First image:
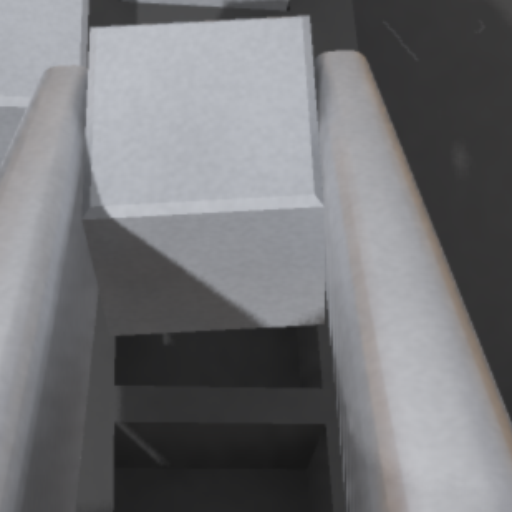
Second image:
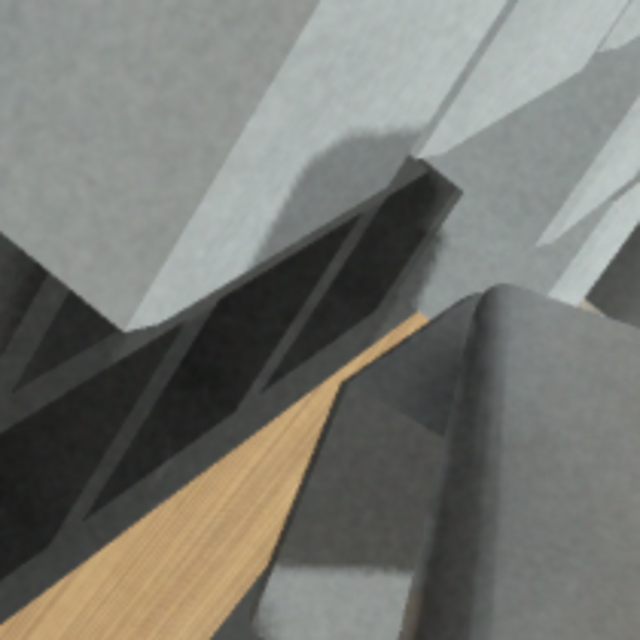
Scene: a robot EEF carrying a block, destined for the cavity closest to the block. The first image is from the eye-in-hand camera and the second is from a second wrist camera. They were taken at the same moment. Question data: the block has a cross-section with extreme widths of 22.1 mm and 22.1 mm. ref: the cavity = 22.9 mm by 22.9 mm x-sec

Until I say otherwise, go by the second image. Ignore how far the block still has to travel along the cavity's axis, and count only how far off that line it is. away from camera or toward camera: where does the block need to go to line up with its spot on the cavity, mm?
away from camera, 1 mm

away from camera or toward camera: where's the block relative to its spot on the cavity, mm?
toward camera, 1 mm

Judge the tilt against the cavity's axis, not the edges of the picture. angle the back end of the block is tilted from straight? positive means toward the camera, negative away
+7°

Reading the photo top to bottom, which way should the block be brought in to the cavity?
Toward the bottom

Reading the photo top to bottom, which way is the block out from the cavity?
Toward the top

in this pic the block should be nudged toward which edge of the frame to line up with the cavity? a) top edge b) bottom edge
b

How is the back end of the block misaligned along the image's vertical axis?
Tilted up
